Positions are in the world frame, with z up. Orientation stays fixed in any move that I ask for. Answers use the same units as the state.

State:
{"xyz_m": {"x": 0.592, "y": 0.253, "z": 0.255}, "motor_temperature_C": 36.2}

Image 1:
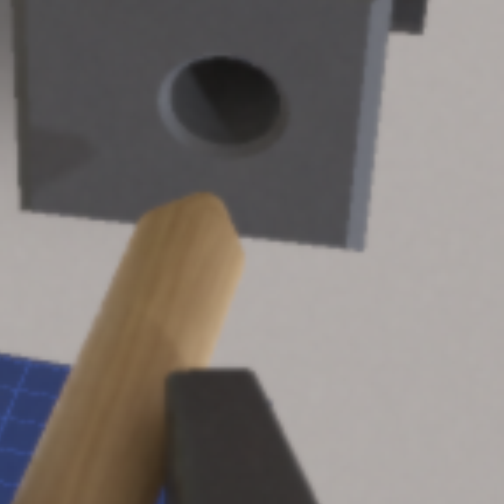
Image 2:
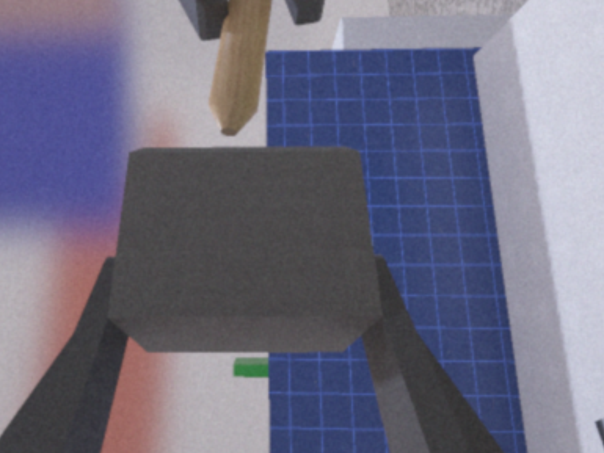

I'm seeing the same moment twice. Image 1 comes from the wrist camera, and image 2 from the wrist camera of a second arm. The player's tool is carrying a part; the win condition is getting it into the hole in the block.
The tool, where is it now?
{"x": 0.592, "y": 0.253, "z": 0.255}

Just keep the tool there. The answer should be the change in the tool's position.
{"x": 0.000, "y": 0.000, "z": 0.000}
